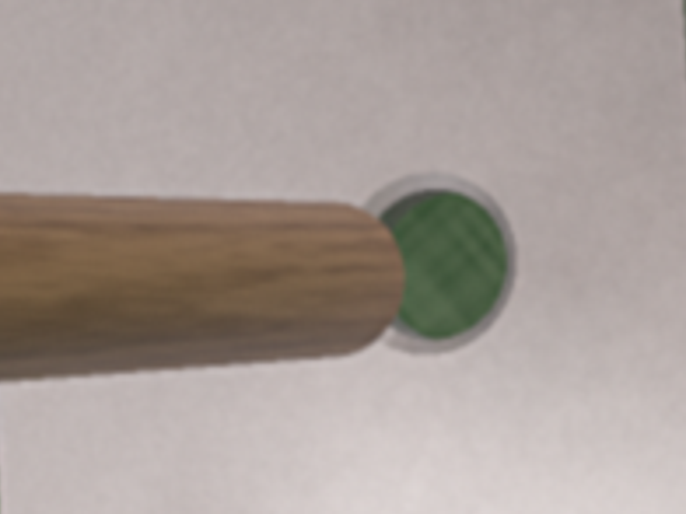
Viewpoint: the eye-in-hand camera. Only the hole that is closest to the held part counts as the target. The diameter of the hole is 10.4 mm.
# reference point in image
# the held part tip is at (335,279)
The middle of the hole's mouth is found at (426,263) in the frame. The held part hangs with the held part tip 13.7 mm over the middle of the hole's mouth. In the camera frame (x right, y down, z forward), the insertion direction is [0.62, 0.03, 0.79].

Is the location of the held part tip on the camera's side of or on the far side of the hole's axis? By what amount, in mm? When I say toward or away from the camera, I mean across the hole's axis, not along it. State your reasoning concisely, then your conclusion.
Leading end at (335,279), hole at (426,263)
Gap along the axis ≈ 13.7 mm
Pushed straight in, it lands at (421,290)
Its miss has a component of 1.2 px away from the camera
Scale that way ≈ 14.14 px/mm
Offset = 1.2 / 14.14 = 0.1 mm
Answer: 0.1 mm to the far side
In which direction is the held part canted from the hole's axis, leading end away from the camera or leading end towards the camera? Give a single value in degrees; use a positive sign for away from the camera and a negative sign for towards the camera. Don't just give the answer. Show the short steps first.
If it were straight, the held part would be seen about 24° from end-on
It's seen about 27° from end-on
Its rear end leans 27 - 24 = 3° away from the camera, so its leading end points towards the camera
Answer: -3
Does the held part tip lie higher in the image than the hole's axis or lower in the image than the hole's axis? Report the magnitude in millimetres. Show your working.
Leading end at (335,279), hole at (426,263)
Gap along the axis ≈ 13.7 mm
Pushed straight in, it lands at (421,290)
Its miss has a component of 27.4 px down in the image
Scale that way ≈ 14.79 px/mm
Offset = 27.4 / 14.79 = 1.9 mm
Answer: 1.9 mm lower
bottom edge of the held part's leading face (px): (327,347)
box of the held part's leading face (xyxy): [273, 211, 399, 348]
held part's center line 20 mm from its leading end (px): (172,283)
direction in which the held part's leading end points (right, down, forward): [0.65, -0.04, 0.76]
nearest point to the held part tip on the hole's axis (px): (341,251)
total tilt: 5 deg
